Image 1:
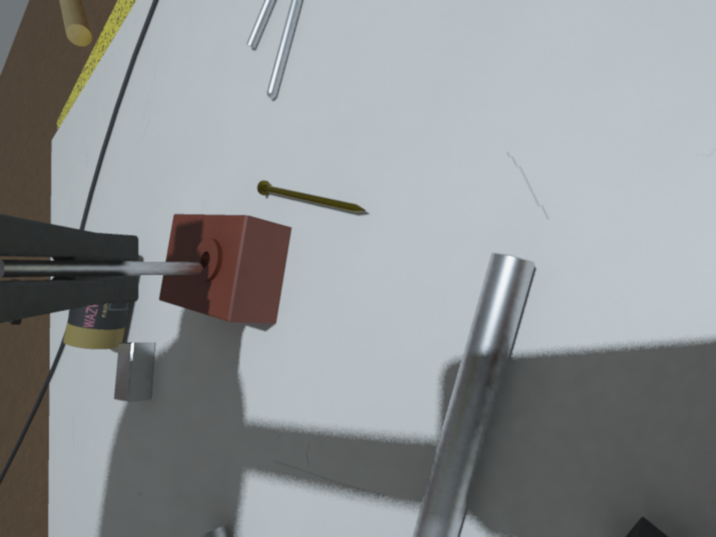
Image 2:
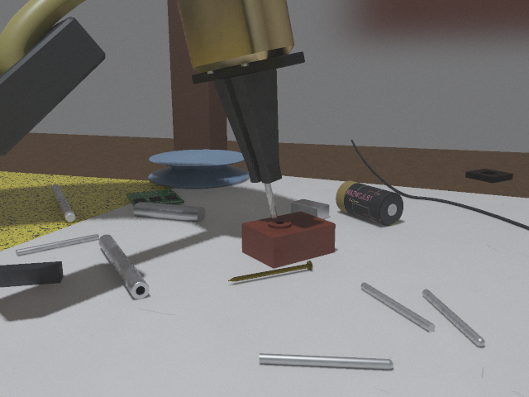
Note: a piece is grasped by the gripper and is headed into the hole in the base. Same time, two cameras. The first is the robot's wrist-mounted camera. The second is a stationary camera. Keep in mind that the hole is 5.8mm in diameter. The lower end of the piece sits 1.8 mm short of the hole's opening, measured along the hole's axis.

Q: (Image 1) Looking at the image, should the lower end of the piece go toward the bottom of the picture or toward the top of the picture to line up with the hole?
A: Up
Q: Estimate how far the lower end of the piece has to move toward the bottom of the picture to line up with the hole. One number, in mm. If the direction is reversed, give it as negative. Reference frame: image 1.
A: -3.3
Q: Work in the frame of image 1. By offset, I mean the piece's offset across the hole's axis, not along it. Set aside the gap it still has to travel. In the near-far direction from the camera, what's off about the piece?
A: It's too near the camera.
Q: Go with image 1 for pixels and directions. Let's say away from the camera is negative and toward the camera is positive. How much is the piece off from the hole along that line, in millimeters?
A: +1.5 mm
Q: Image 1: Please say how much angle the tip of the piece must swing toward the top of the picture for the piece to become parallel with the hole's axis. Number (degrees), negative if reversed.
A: -7
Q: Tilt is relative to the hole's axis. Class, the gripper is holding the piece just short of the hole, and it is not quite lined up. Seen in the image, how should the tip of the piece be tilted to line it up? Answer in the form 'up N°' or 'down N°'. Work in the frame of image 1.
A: down 7°
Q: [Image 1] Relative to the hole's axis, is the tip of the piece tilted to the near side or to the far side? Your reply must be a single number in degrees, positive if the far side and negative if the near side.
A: 9
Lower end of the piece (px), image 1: (201, 268)
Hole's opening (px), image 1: (205, 259)
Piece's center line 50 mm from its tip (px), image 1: (24, 268)
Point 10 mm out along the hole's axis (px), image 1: (177, 254)
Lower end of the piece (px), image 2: (274, 219)
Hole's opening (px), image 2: (279, 222)
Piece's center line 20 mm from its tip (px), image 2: (268, 189)
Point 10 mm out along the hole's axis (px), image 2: (279, 207)
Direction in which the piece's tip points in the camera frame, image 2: [0.20, 0.95, 0.24]
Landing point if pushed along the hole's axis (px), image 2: (274, 221)
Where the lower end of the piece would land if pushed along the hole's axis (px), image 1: (206, 269)
